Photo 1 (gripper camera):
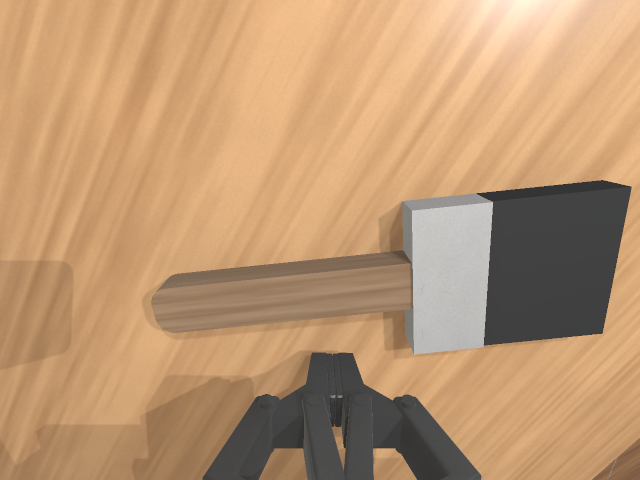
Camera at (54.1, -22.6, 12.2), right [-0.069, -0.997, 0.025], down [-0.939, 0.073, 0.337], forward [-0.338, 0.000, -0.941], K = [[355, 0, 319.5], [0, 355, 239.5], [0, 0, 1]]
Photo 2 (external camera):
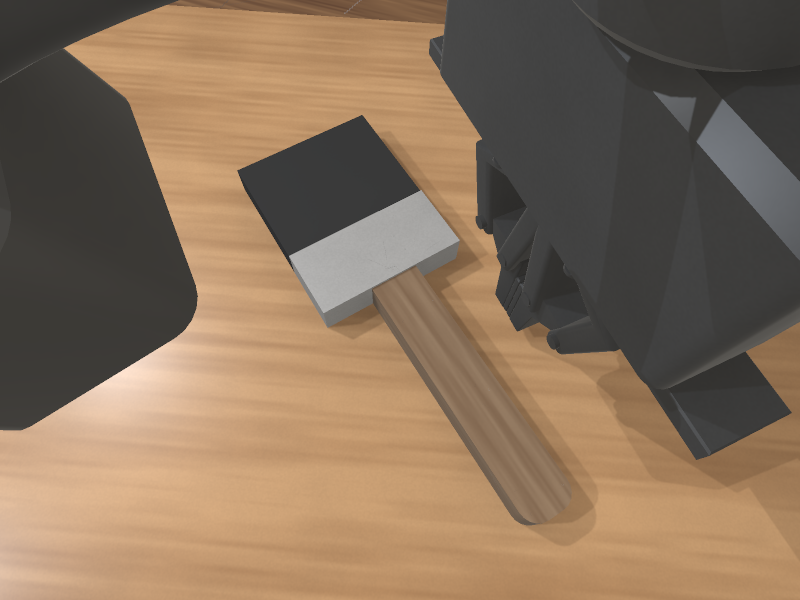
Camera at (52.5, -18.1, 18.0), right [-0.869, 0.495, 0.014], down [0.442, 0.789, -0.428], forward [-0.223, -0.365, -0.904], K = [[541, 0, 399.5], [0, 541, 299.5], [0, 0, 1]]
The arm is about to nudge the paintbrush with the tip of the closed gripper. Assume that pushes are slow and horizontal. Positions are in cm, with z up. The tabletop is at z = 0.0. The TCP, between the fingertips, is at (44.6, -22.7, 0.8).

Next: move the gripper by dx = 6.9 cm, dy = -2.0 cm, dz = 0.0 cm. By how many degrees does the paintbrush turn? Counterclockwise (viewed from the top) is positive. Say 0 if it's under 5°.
-38

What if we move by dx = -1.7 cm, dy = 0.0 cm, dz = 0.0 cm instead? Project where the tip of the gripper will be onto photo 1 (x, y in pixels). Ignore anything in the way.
(333, 401)

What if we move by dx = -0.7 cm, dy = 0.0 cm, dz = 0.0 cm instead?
(332, 380)

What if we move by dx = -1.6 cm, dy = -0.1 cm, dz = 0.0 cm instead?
(335, 397)
